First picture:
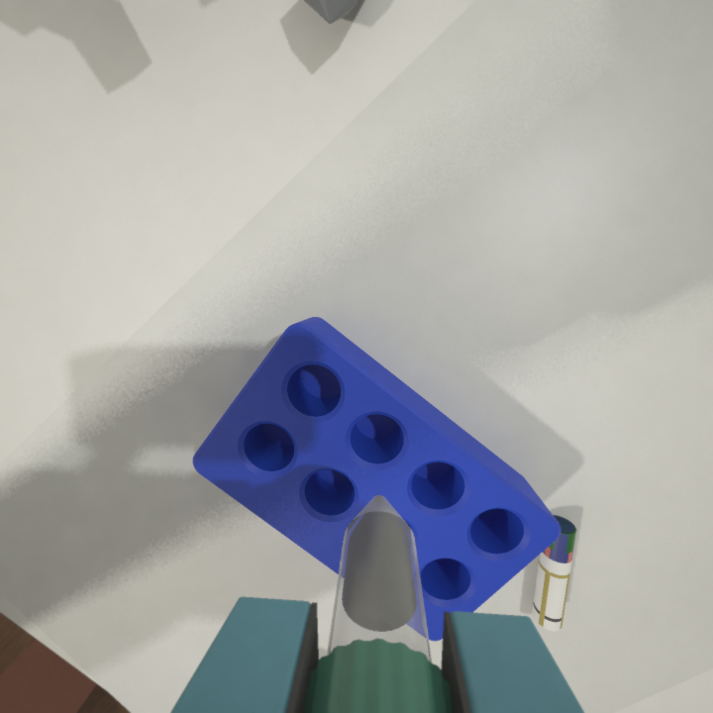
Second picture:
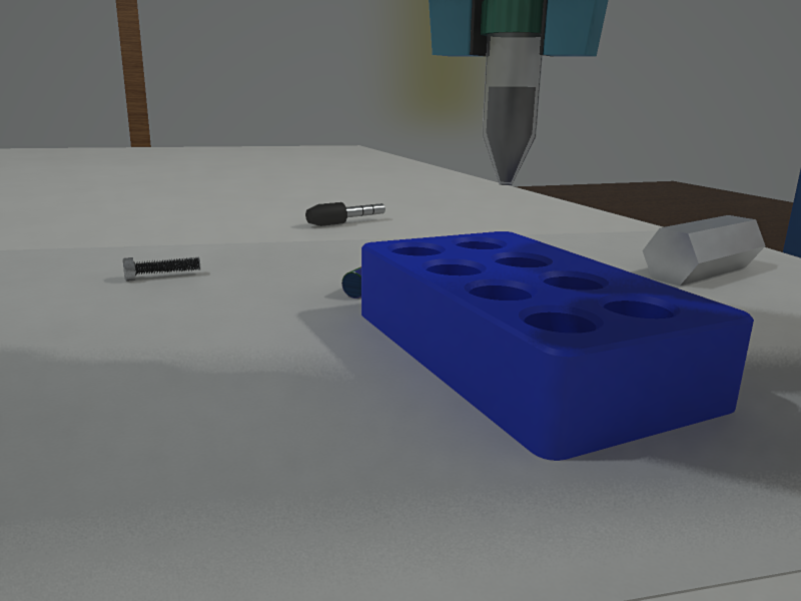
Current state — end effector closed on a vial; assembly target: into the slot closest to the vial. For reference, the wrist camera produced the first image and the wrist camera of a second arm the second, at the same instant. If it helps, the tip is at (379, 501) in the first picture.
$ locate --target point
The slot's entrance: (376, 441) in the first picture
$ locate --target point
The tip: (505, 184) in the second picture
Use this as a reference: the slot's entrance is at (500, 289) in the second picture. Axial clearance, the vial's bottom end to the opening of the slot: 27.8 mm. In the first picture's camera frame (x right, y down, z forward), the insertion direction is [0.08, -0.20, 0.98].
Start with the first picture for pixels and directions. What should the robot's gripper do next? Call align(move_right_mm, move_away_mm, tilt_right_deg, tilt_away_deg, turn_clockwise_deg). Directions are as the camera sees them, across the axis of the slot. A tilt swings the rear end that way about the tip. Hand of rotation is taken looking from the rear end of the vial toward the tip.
align(-1.1, -0.9, 0, 0, 0)
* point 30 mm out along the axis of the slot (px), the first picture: (374, 504)
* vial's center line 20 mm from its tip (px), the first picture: (379, 579)
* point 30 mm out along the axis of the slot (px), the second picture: (509, 176)
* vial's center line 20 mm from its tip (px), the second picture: (510, 103)
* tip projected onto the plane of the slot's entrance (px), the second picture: (498, 287)
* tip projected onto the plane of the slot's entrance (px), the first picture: (380, 444)

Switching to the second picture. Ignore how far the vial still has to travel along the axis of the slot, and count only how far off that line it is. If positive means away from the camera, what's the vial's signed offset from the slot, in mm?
+1.2 mm
